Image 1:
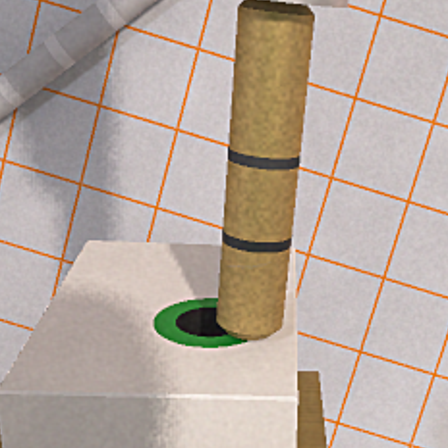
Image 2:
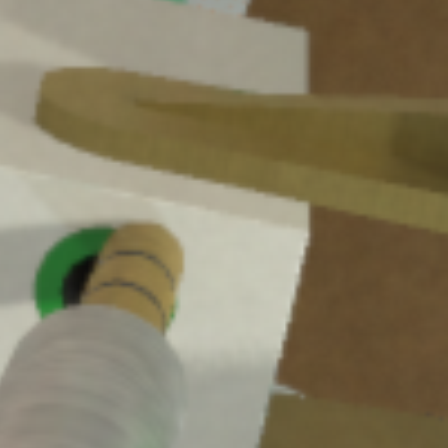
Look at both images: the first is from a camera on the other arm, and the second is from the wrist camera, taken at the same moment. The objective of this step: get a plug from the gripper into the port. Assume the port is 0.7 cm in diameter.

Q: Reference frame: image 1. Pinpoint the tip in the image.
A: (248, 330)

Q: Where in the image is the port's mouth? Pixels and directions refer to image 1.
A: (211, 321)

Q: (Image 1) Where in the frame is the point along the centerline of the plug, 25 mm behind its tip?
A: (272, 61)

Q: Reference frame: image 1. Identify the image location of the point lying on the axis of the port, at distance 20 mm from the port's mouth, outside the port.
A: (208, 117)

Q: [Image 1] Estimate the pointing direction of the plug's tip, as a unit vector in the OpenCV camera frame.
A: [-0.12, 0.90, 0.41]

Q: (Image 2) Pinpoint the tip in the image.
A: (144, 257)

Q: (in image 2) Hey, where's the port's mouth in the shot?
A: (105, 294)

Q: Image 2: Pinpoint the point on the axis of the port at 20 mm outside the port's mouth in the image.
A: (81, 402)

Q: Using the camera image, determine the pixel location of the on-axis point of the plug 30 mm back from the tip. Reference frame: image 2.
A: (96, 392)

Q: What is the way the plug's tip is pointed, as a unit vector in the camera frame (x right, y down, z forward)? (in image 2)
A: [0.02, -0.39, 0.92]

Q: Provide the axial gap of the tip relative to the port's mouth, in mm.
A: 0.3 mm

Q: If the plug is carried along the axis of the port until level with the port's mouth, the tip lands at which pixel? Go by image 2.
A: (145, 255)

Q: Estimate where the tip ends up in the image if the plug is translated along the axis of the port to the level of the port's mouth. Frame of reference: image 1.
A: (248, 333)

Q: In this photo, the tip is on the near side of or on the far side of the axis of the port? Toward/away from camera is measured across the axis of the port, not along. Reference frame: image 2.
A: near side

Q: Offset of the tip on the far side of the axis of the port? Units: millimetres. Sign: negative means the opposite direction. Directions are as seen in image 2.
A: -3.9

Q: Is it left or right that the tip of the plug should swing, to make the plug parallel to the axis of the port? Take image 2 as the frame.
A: left

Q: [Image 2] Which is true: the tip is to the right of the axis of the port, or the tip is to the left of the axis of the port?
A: right

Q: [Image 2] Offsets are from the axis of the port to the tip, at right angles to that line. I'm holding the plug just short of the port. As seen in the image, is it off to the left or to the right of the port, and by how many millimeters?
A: To the right, 2.4 mm

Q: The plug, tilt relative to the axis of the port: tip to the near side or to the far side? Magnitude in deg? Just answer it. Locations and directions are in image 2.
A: far side, 4 degrees

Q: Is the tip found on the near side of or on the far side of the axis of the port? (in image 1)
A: near side

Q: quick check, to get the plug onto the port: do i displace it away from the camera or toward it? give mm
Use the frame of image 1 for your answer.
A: away from the camera, 2.6 mm
